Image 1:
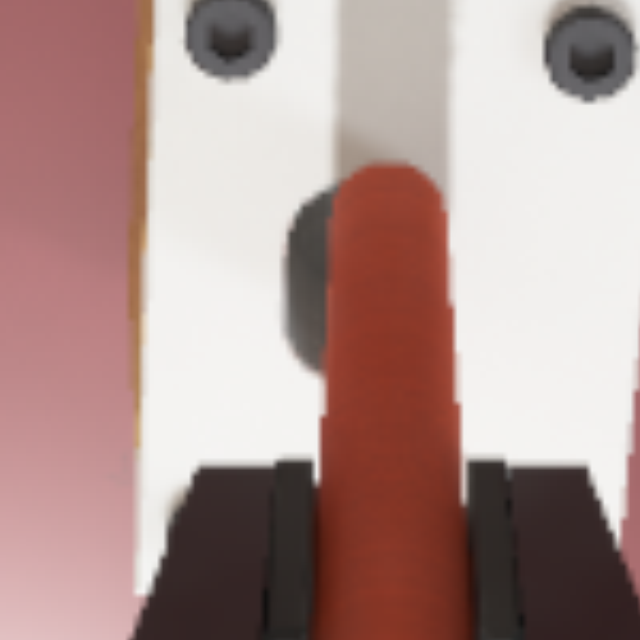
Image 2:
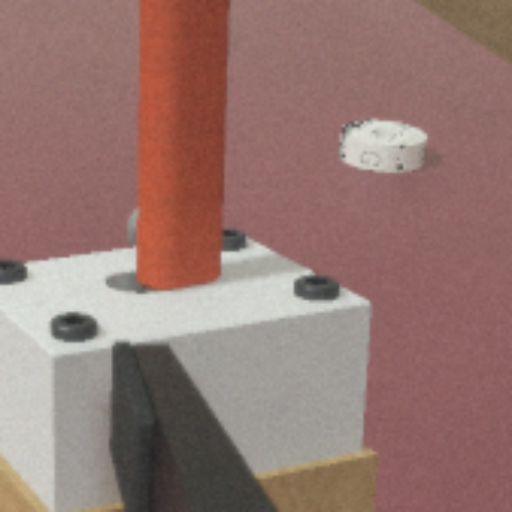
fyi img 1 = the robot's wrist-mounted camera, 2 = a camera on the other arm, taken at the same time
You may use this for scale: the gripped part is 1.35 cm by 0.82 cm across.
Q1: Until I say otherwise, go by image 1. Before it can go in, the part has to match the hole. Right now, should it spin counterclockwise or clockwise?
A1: clockwise
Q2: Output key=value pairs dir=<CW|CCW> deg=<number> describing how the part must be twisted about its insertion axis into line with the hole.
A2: dir=CW deg=4
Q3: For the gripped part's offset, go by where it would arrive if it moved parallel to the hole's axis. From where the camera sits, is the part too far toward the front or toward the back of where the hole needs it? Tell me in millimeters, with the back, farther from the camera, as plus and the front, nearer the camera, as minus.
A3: -2.8 mm
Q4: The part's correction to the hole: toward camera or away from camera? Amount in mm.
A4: Away from camera, 2.8 mm.
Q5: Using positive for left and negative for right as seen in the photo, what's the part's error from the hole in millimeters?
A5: -2.4 mm
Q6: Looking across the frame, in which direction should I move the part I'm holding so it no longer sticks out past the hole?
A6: To the left.
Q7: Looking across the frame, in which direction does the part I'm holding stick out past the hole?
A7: To the right.
